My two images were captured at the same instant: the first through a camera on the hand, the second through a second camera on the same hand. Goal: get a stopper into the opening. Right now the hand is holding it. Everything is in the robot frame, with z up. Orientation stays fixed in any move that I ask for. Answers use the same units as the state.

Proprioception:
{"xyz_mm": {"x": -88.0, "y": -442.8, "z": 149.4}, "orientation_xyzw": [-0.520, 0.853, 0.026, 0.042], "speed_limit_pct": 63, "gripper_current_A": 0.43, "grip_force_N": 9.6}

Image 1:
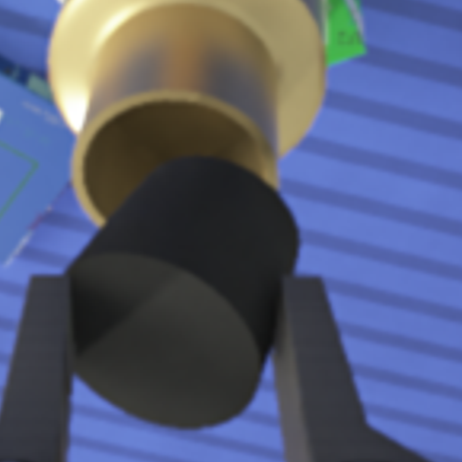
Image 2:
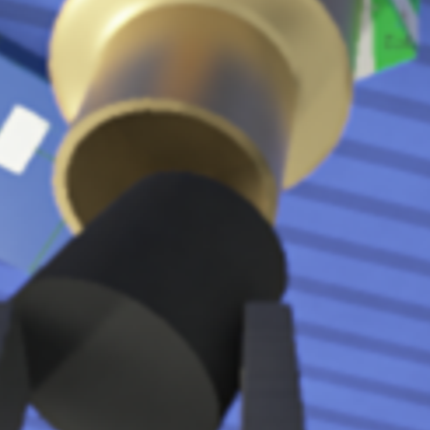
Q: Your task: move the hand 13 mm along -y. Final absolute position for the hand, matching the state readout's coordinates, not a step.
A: {"x": -88.0, "y": -455.8, "z": 149.4}
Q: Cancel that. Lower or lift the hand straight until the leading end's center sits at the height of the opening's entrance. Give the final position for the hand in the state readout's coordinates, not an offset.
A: {"x": -88.0, "y": -442.8, "z": 137.9}
